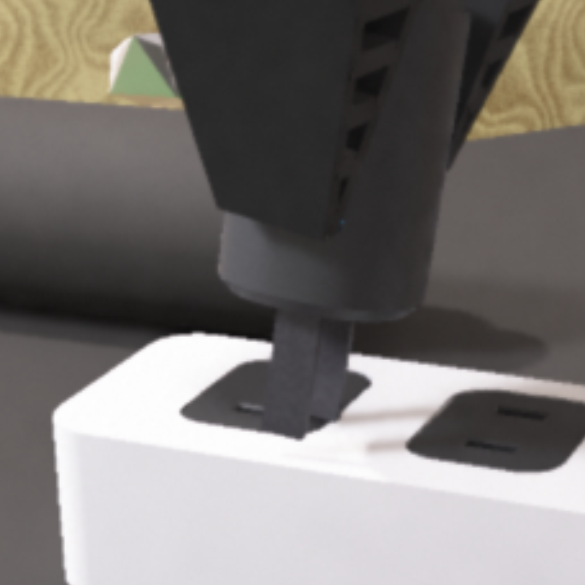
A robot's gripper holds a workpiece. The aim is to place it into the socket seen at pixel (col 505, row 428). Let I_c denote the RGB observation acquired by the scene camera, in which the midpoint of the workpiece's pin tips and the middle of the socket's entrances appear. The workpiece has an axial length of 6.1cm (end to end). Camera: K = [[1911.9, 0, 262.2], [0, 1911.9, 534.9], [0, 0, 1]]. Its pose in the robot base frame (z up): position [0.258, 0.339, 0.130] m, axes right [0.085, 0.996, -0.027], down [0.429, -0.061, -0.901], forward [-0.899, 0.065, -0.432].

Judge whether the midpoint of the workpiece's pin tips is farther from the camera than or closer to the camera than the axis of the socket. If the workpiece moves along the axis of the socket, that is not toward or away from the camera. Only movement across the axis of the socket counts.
Closer
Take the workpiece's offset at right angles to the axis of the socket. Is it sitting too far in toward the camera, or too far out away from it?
Too far in toward the camera
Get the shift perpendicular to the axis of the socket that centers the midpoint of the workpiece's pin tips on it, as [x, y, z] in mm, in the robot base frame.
[1.0, 28.8, 0.0]
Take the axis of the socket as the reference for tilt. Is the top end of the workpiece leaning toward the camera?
No
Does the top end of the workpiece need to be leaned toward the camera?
Yes
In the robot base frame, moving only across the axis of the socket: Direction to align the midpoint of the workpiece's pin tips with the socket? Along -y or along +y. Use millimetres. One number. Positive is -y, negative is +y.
-29
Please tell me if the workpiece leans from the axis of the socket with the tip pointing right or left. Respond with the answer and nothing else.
Left
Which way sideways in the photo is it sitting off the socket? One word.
left
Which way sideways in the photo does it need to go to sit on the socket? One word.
right
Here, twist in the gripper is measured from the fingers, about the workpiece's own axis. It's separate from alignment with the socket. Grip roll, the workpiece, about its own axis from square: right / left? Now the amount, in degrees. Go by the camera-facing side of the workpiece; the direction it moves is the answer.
5° right
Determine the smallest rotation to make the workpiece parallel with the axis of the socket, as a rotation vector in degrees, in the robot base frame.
[10, 6, 0]
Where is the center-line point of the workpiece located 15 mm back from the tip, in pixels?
(315, 323)
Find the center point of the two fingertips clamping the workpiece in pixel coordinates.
(338, 188)
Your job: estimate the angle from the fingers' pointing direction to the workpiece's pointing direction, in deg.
10
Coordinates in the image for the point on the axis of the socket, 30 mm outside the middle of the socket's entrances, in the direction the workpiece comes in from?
(511, 221)
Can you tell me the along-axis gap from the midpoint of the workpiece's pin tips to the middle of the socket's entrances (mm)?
2
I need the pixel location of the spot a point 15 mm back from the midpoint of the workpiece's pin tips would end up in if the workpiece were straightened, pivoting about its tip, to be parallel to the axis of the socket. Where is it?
(298, 325)
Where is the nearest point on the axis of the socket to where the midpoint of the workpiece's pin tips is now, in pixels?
(505, 418)
